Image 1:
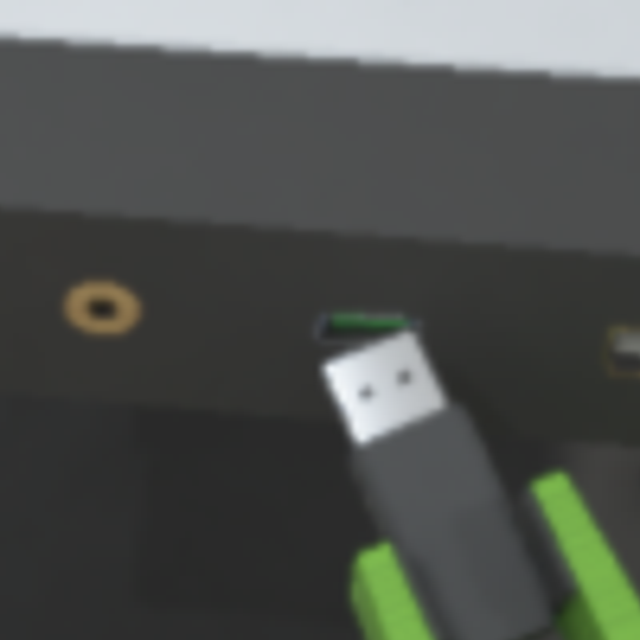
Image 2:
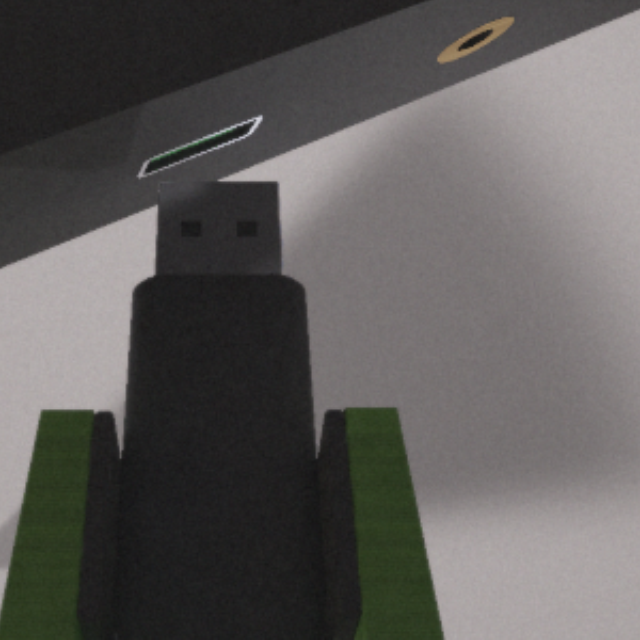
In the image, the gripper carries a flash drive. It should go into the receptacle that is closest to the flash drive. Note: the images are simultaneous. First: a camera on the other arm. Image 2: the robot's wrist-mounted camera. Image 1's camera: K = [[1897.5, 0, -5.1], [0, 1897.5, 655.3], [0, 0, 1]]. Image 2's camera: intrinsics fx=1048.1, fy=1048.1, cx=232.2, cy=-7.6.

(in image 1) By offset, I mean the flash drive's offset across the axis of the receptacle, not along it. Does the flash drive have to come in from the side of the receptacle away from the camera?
No

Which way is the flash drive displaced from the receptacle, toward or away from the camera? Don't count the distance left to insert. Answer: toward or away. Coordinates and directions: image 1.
toward

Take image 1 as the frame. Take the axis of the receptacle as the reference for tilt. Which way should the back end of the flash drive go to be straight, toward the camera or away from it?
Toward the camera, by 21°.

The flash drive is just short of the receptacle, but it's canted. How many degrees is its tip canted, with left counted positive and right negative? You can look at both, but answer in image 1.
+26°

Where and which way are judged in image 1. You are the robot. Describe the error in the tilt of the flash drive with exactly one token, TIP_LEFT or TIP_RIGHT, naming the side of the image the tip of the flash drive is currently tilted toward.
TIP_LEFT

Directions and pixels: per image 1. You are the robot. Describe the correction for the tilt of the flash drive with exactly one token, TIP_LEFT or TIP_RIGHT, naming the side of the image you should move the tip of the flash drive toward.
TIP_RIGHT
